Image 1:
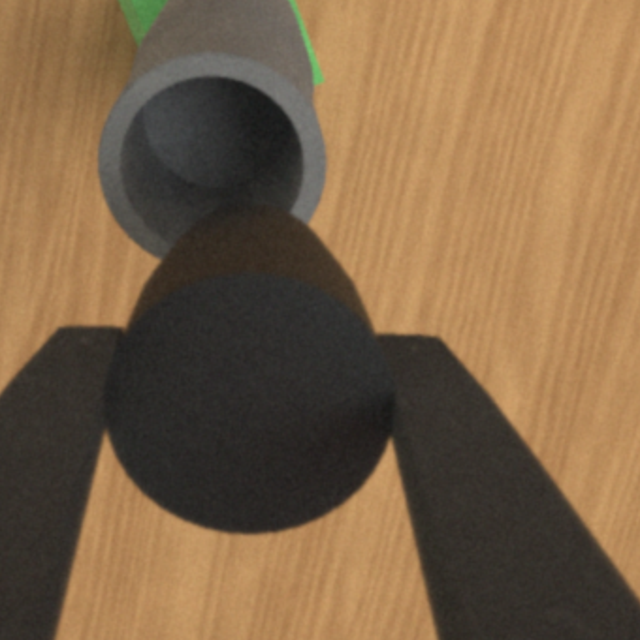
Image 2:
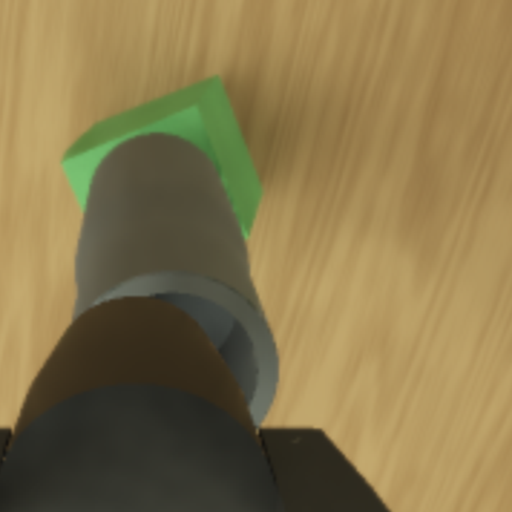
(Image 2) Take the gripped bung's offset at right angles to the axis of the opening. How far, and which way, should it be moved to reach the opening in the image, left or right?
5.1 mm right

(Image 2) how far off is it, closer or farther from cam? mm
closer, 9.2 mm

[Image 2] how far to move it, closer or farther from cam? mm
farther, 9.2 mm
